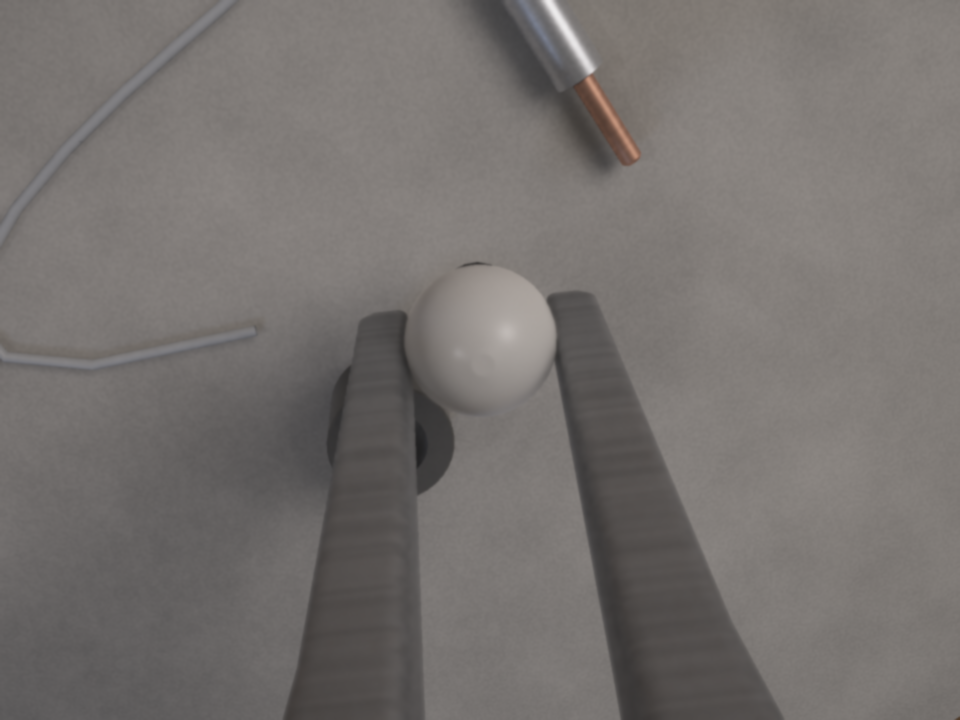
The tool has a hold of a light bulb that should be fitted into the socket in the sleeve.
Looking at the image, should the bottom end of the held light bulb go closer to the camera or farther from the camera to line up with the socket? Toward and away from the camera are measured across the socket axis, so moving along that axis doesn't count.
Farther
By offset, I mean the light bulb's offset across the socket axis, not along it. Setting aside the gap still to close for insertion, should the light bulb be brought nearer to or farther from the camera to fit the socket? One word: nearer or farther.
farther
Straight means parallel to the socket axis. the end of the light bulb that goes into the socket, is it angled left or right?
right
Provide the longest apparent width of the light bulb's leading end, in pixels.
70
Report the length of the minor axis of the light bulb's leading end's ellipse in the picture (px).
68
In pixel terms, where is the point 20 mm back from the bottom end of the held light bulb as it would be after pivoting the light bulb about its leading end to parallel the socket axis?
(492, 333)
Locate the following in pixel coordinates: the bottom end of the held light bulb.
(475, 296)
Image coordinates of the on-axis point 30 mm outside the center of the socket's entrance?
(396, 534)
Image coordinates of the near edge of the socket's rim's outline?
(383, 413)
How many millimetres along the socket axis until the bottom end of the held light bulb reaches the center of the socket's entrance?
4.2 mm
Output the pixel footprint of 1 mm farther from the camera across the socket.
5.1
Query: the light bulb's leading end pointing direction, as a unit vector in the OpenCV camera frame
[-0.03, -0.31, 0.95]
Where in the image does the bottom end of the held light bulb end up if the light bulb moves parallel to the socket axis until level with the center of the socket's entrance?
(472, 290)
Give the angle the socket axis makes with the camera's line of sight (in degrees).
25
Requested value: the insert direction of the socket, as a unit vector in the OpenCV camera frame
[-0.12, -0.33, 0.94]
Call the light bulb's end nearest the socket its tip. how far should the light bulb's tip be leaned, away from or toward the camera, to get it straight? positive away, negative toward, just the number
-2°
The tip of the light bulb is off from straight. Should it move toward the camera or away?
toward
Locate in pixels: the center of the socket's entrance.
(391, 446)
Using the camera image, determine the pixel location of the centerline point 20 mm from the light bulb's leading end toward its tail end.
(479, 330)
